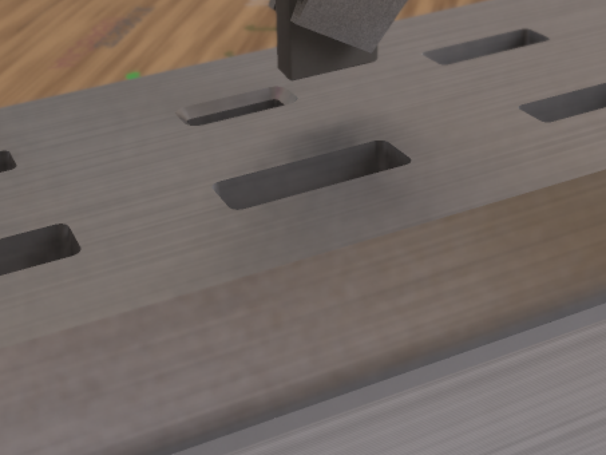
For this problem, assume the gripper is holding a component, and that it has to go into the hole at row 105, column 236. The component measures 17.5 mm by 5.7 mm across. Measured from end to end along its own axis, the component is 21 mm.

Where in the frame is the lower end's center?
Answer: (327, 66)

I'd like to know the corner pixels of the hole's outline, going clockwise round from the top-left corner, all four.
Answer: (184, 110), (275, 89), (289, 100), (195, 122)

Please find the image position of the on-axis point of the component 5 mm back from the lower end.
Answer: (327, 40)

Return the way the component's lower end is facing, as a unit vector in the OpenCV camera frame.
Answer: [0.02, 0.88, 0.48]

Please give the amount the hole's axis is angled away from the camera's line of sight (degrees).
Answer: 68.1°

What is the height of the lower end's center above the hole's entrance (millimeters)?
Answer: 7.5 mm

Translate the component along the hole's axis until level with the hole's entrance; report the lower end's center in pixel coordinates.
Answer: (330, 105)

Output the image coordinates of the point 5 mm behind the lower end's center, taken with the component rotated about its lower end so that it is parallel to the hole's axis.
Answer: (325, 39)

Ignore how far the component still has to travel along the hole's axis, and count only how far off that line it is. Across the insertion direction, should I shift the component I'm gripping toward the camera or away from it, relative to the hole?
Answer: I should shift it away from the camera.

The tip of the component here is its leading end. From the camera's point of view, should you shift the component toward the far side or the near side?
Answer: The far side

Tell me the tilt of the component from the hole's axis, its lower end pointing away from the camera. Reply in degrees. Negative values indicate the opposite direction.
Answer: 7.3

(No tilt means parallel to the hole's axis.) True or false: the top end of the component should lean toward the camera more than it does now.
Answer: False
